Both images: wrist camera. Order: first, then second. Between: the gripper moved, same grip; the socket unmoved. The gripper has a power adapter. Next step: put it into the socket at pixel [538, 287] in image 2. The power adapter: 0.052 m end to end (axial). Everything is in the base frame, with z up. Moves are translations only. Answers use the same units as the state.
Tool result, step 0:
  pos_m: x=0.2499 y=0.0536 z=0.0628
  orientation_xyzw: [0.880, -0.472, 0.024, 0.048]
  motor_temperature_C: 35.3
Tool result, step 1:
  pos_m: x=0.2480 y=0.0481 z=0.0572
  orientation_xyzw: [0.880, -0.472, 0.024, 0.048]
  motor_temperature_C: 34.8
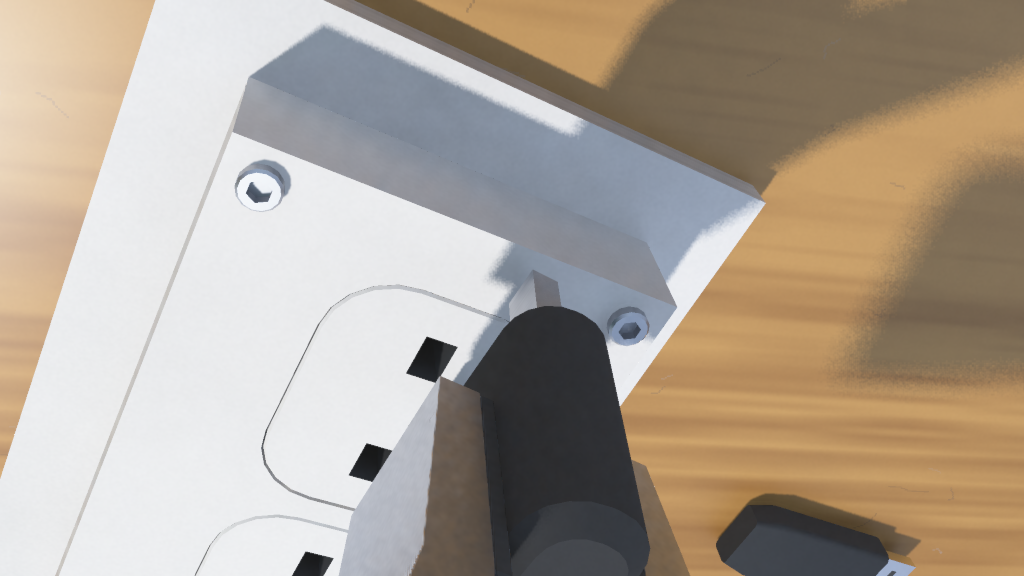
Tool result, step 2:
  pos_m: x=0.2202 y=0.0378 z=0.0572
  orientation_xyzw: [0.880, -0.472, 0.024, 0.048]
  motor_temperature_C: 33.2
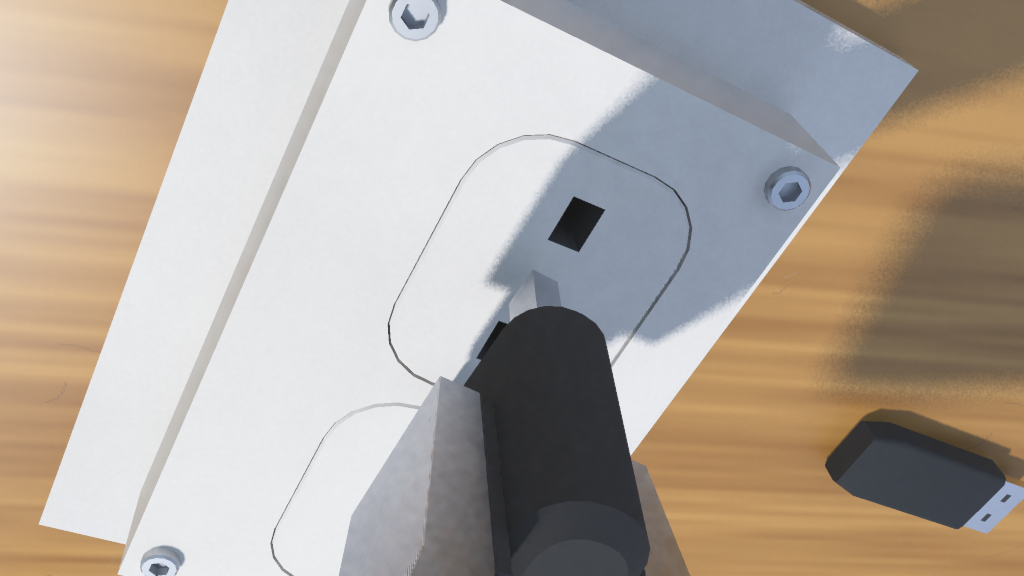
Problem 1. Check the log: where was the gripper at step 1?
x=0.2480 y=0.0481 z=0.0572
